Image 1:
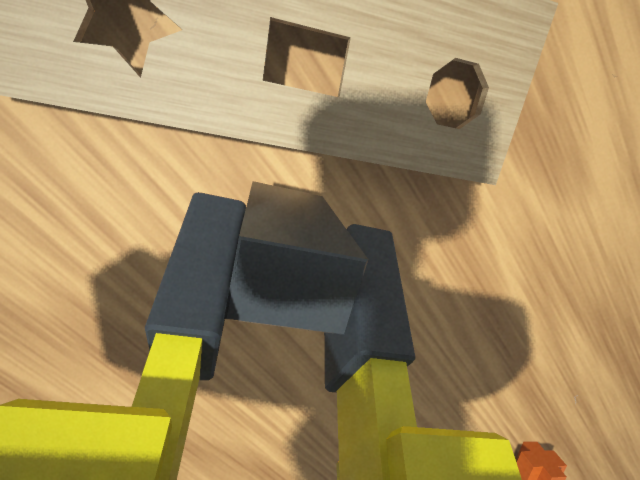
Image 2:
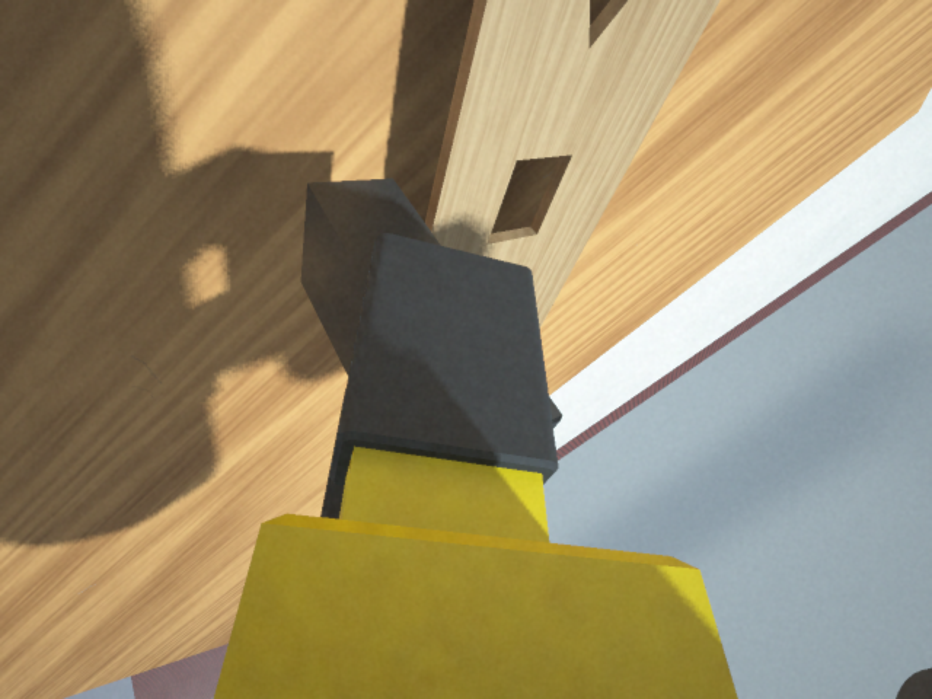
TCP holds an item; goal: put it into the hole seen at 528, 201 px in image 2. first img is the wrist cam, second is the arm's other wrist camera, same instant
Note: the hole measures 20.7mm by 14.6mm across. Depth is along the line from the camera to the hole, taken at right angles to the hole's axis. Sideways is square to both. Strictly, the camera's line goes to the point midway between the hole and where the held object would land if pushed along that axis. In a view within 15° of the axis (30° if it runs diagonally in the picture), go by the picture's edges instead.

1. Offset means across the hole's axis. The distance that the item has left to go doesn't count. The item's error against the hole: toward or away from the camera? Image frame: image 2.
Toward
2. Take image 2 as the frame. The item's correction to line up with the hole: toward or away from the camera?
Away
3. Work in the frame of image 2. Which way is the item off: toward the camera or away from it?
Toward the camera, 26.8 mm.
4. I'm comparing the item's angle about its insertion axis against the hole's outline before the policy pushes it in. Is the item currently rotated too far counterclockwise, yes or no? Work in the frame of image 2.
No.
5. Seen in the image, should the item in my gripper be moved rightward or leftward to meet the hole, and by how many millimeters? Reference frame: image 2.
Rightward, 31.1 mm
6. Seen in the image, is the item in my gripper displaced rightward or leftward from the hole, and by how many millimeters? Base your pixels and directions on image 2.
Leftward, 31.1 mm
